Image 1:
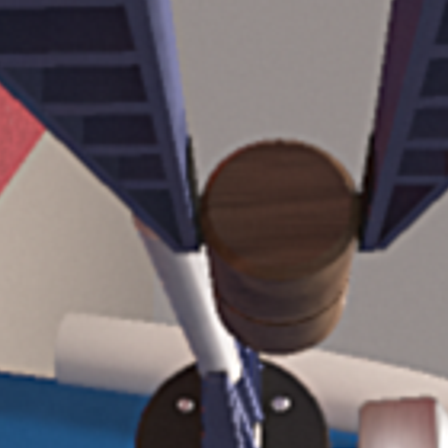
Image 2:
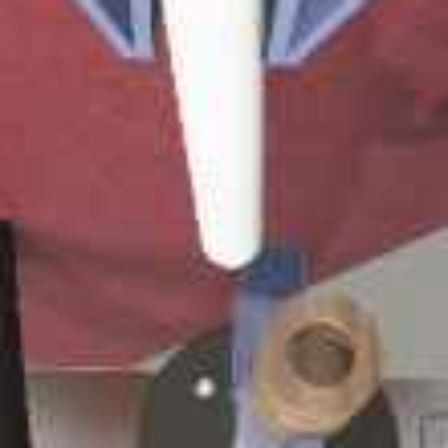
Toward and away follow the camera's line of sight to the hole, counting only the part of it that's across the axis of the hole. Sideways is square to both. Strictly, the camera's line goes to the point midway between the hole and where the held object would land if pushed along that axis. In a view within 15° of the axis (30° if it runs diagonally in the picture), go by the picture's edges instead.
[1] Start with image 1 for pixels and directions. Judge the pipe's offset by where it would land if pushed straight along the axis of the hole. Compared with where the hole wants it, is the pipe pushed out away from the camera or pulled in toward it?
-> Pushed out

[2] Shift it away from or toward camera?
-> Toward

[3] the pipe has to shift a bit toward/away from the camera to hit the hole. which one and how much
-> toward, 20.8 mm

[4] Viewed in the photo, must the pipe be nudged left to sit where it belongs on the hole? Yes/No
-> No

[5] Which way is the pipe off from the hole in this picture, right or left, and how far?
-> Left, 20.0 mm

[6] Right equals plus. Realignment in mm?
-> 20.0 mm

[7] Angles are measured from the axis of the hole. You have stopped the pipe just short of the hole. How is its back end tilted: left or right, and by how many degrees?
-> Right, 3°

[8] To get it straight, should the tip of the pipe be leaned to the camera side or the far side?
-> Lean it 4° to the far side.

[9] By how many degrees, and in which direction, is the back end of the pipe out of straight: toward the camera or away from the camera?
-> 4°, away from the camera

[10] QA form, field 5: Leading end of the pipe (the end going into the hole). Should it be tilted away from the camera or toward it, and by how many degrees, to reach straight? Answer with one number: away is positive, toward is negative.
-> 4°
